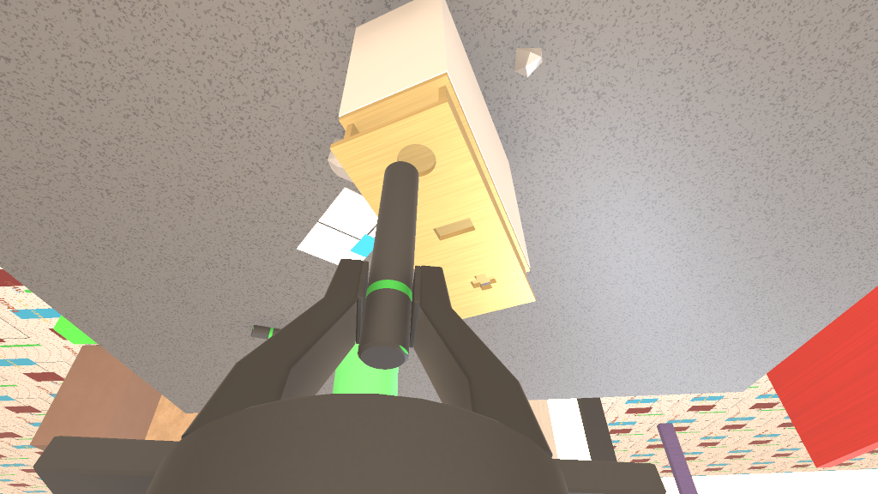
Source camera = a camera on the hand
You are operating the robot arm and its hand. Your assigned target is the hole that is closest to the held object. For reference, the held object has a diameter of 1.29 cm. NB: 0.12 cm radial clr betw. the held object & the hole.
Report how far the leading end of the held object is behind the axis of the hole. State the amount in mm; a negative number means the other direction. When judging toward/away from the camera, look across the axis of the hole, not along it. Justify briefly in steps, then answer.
Tip at (401, 174), hole at (416, 160)
Gap along the axis ≈ 10.6 mm
Pushed straight in, it lands at (403, 158)
Its miss has a component of 1.3 px toward the viewer
Scale that way ≈ 2.14 px/mm
Offset = 1.3 / 2.14 = 0.6 mm
So: -0.6
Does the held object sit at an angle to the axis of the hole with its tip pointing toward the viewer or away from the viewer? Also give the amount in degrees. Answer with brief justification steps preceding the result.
If it were straight, the held object would be seen about 36° from end-on
It's seen about 36° from end-on
Its tail end leans 36 - 36 = 0°
So: 0 deg
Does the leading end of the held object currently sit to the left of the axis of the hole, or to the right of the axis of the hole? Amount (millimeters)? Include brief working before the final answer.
Tip at (401, 174), hole at (416, 160)
Gap along the axis ≈ 10.6 mm
Pushed straight in, it lands at (403, 158)
Its miss has a component of 13.3 px to the left
Scale that way ≈ 2.56 px/mm
Offset = 13.3 / 2.56 = 5.2 mm
So: 5.2 mm left
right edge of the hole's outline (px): (435, 162)
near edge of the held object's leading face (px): (402, 162)
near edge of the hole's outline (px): (418, 144)
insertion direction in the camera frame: [0.00, -0.71, 0.70]
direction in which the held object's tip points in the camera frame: [0.00, -0.71, 0.70]
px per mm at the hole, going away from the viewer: 2.1
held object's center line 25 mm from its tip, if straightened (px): (397, 218)
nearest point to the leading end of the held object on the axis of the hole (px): (415, 177)
